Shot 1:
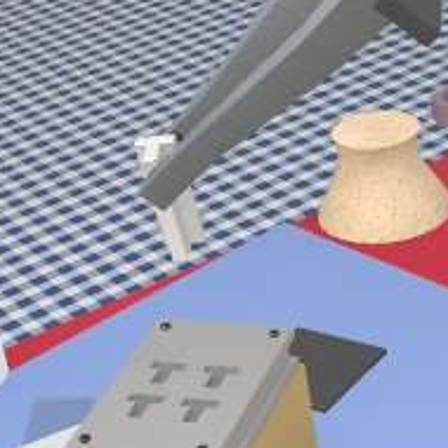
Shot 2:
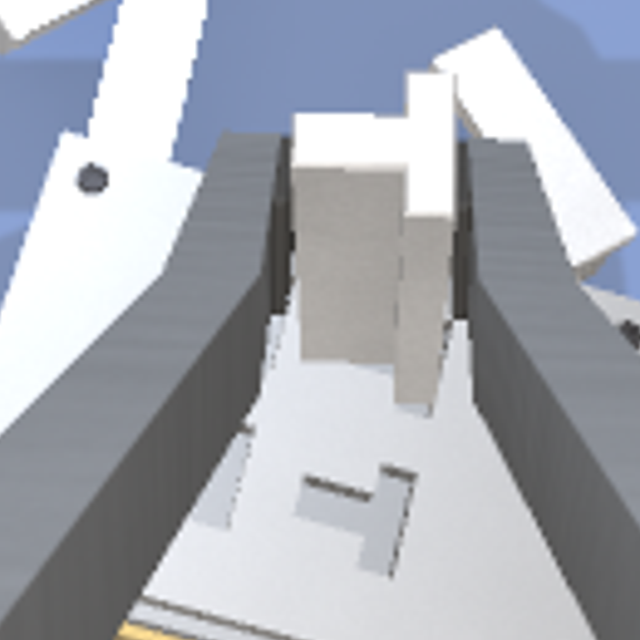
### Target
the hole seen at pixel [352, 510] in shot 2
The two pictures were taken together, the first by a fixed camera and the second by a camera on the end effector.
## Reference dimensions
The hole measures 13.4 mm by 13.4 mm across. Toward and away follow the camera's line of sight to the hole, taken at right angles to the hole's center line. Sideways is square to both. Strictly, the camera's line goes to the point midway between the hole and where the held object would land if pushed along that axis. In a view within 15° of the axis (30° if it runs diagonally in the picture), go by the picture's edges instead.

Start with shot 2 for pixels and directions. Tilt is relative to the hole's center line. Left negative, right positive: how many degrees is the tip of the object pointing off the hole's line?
10°
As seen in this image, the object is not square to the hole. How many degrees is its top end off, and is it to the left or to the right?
10 degrees, to the left
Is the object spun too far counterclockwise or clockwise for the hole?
Counterclockwise
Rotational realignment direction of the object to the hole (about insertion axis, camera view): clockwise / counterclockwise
clockwise
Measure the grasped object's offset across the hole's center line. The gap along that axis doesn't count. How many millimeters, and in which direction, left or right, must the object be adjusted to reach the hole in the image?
7.5 mm, right
